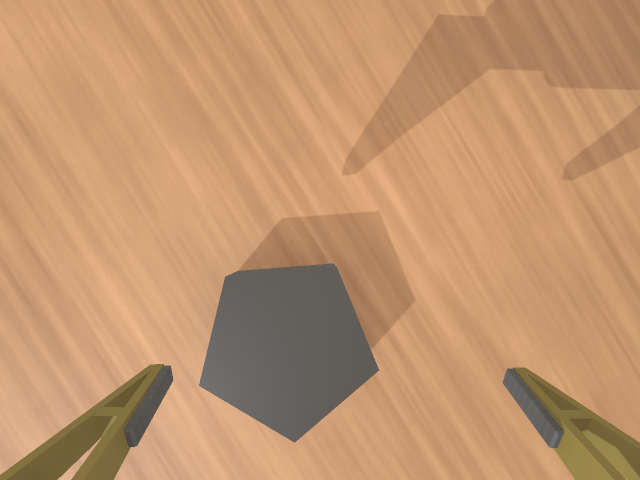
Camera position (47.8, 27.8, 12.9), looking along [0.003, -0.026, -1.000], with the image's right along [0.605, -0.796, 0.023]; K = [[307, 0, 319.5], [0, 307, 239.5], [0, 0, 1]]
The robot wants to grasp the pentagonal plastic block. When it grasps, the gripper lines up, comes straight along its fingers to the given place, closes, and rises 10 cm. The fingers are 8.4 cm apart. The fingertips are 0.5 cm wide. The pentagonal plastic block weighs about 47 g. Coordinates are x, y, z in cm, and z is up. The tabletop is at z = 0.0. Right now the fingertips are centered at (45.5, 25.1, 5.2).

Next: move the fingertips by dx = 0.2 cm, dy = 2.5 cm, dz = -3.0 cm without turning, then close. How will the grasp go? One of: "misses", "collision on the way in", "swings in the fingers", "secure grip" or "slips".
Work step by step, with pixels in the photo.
Open fingertips: (157, 288) and (399, 291)
Their height above the table: 2.2 cm
Way in: clear.
Between the pads: nothing. They close 0.3 cm short of it.
Answer: misses
